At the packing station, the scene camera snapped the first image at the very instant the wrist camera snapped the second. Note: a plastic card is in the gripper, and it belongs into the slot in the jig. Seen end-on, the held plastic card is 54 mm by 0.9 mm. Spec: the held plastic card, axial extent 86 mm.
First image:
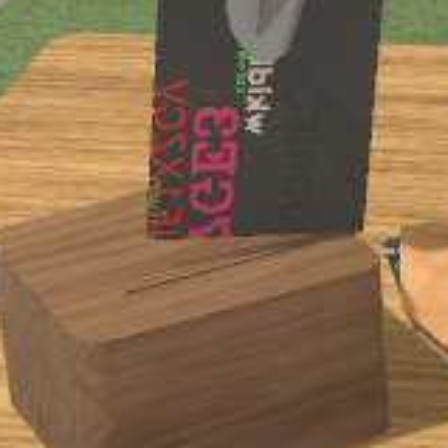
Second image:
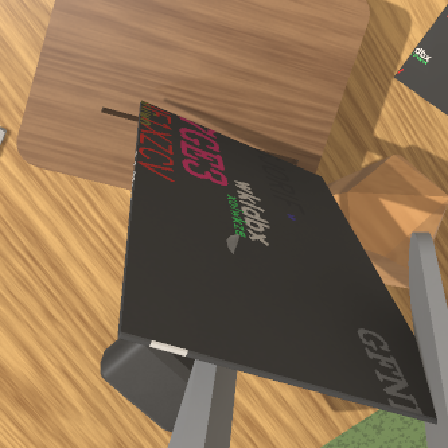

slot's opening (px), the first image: [229, 265]
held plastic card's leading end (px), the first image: [255, 235]
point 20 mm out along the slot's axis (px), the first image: [222, 190]
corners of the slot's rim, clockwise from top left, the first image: [126, 291], [327, 237], [329, 239], [129, 294]
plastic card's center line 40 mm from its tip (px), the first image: [266, 79]
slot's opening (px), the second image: [203, 136]
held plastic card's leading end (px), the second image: [236, 141]
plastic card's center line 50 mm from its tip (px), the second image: [267, 242]
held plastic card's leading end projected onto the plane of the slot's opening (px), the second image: [236, 136]
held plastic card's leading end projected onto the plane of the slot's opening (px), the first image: [257, 252]
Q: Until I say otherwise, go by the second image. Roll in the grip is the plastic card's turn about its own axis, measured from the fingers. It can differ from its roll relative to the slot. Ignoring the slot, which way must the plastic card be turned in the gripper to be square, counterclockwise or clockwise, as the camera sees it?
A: It must be turned counterclockwise in the gripper.
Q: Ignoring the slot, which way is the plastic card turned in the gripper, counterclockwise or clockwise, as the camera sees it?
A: It's turned clockwise in the gripper.
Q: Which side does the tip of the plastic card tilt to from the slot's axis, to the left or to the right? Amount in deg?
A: left, 8°
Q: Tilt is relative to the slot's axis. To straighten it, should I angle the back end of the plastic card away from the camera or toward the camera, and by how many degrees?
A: Toward the camera, 2 degrees
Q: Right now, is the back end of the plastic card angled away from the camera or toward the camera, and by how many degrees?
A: Away from the camera, 2 degrees
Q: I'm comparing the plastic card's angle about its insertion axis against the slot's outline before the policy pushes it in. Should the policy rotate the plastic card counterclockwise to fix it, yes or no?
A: Yes.
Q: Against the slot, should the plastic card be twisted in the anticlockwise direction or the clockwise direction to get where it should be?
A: anticlockwise
